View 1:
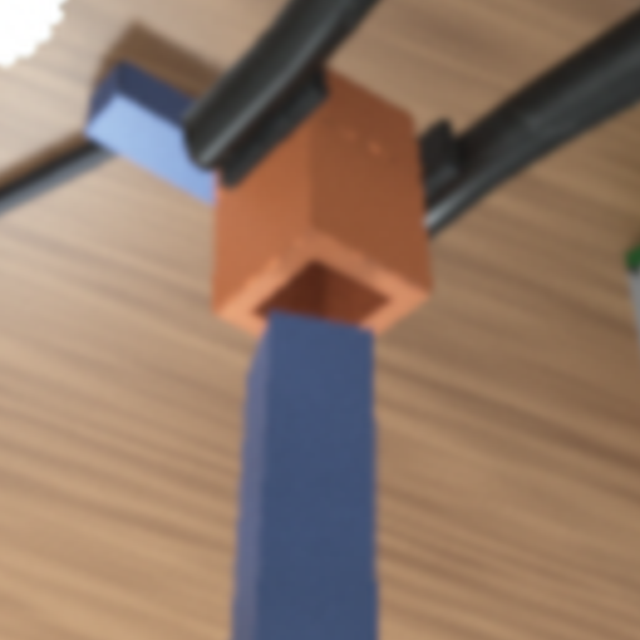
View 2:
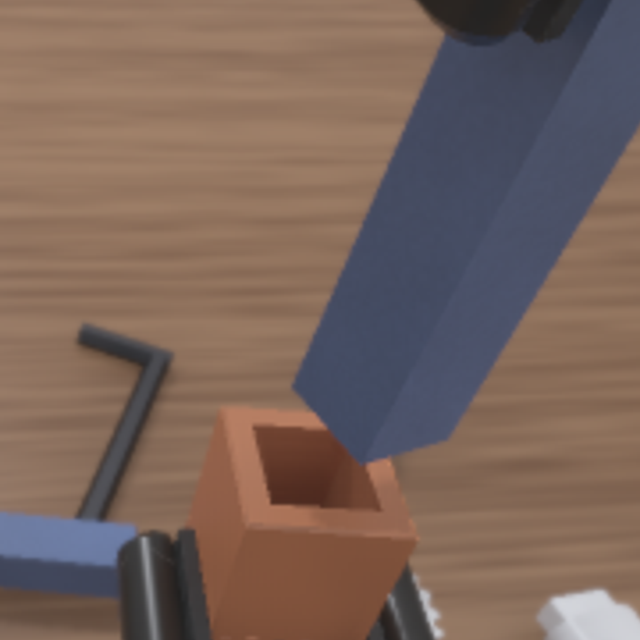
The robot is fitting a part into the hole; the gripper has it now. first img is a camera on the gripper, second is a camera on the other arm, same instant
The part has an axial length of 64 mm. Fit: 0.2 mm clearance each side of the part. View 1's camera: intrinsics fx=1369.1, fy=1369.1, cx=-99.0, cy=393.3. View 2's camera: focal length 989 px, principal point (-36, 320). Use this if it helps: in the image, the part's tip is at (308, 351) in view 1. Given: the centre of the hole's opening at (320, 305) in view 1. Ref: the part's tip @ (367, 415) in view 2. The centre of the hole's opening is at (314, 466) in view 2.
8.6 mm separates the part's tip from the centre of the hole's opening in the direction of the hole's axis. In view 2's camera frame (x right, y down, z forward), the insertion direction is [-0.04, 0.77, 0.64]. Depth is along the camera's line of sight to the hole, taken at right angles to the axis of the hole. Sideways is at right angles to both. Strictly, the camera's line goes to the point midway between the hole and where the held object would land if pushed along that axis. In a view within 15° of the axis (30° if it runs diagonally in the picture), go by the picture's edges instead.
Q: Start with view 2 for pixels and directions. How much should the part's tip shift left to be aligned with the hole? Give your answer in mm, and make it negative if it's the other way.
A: 2.7
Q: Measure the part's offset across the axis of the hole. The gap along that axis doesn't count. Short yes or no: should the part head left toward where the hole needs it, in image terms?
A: Yes
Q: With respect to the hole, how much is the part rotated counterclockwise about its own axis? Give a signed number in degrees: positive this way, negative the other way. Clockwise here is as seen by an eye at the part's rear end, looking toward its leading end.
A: 25
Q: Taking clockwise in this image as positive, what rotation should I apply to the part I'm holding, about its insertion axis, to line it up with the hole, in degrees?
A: +25°
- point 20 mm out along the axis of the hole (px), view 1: (326, 449)
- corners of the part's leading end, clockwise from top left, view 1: (270, 308), (374, 326), (344, 391), (246, 373)
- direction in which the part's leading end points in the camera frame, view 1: [0.20, -0.76, 0.62]
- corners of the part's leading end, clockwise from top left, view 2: (290, 389), (373, 368), (446, 442), (359, 467)
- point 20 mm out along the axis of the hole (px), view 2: (372, 318)
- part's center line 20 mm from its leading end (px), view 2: (452, 250)
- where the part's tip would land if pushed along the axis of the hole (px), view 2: (342, 473)
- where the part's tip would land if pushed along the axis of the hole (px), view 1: (306, 292)
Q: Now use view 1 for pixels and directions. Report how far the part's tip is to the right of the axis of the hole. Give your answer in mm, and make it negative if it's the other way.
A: -1.5
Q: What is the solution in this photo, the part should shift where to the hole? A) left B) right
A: B
